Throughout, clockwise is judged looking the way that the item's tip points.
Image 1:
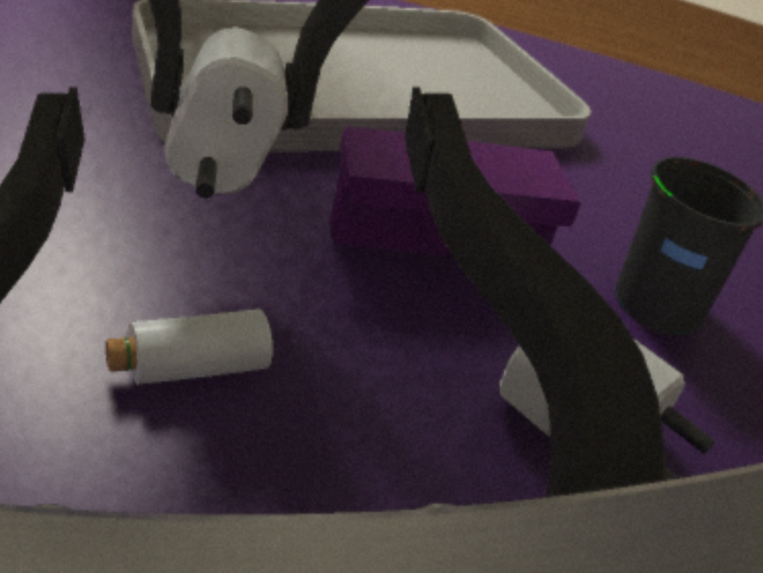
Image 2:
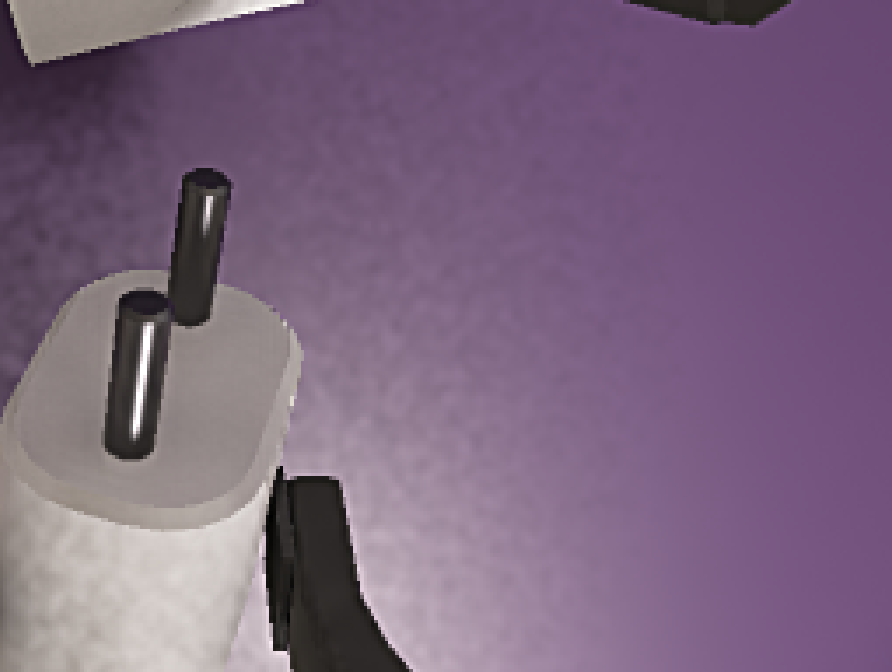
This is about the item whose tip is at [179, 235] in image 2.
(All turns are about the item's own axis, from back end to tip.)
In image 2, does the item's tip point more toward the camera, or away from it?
toward
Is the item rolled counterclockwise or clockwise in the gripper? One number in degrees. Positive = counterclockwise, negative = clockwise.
17
